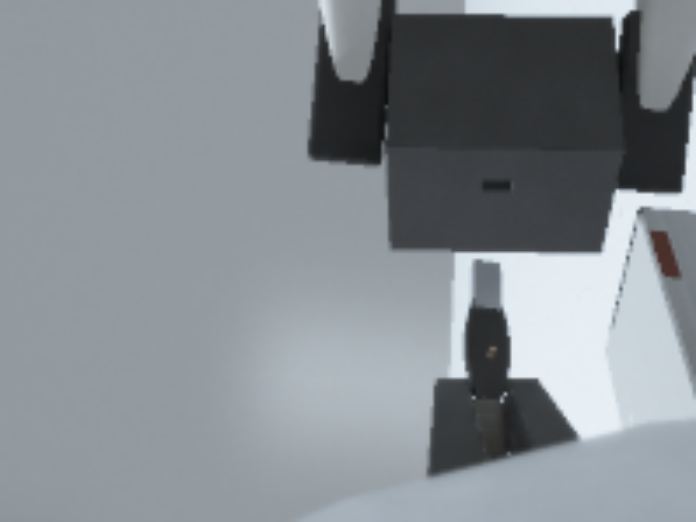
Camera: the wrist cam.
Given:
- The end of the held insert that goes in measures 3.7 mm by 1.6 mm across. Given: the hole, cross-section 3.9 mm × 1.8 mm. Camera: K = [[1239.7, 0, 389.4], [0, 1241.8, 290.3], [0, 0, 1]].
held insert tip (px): (485, 264)
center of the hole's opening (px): (496, 185)
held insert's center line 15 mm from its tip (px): (487, 360)
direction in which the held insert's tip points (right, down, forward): [0.03, -0.81, 0.59]
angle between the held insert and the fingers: 42.5°
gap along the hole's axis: 11.9 mm
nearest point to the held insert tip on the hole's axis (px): (497, 258)
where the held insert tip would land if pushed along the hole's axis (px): (485, 192)
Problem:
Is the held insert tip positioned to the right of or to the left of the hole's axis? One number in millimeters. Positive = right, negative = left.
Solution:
-1.5
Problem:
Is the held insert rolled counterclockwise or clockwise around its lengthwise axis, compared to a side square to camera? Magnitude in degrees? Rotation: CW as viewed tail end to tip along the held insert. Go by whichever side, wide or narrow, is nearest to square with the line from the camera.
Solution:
Hard to tell from this view: probably between 32.0° clockwise and 18.0° counterclockwise. I'd look again from closer, or from another side.
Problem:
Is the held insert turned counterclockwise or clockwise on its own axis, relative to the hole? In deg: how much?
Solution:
Can't tell exactly from this view: probably between 52.0° clockwise and 3.0° clockwise. A closer look or another angle would help.
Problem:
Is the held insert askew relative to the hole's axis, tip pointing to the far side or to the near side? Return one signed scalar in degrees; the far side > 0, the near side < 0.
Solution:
3.3
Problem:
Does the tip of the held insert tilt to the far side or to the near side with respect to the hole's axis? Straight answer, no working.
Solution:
far side
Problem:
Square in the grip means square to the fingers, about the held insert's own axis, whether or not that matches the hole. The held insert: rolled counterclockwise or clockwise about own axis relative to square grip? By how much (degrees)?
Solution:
Hard to tell from this view: probably between 48.0° clockwise and 1.0° counterclockwise. A closer look or another angle would help.
